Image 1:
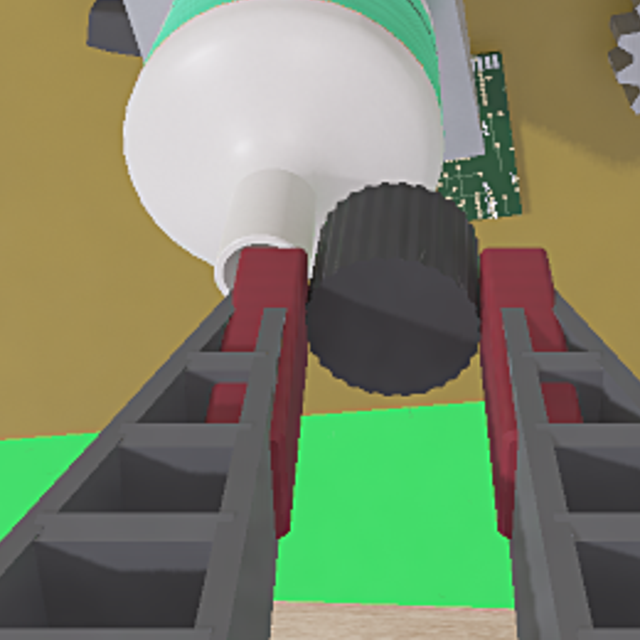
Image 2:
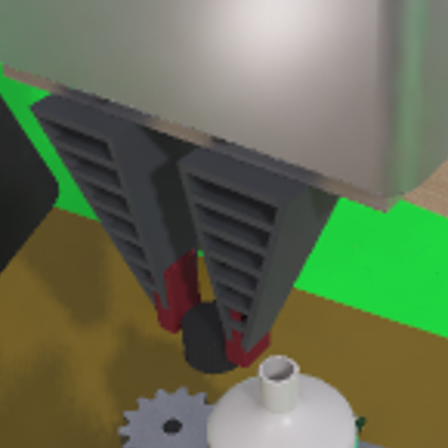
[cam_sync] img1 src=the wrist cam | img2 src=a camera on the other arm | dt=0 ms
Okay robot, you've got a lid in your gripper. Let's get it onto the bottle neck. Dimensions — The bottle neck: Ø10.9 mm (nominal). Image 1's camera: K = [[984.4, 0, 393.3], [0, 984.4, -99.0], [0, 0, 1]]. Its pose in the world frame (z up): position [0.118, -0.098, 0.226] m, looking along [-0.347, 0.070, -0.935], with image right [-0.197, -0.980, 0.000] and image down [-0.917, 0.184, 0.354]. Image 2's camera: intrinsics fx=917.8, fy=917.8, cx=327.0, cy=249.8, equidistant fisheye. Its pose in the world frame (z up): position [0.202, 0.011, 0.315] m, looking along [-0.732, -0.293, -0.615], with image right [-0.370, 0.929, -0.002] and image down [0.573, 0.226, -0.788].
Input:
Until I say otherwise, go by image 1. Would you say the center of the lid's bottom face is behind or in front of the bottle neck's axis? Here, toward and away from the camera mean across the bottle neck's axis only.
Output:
In front
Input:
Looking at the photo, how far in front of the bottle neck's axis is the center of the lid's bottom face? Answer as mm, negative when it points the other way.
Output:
9.0
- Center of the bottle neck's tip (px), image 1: (261, 275)
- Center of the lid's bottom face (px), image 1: (398, 248)
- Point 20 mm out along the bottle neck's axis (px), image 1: (235, 425)
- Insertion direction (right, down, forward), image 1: [0.00, -0.35, 0.94]
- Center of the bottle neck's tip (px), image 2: (278, 369)
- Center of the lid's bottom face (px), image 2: (215, 351)
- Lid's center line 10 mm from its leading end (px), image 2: (213, 325)
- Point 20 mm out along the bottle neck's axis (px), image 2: (275, 314)
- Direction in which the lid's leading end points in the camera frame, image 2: [-0.05, 0.77, 0.64]
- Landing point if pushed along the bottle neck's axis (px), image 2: (216, 363)
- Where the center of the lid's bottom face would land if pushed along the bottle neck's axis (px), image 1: (398, 220)
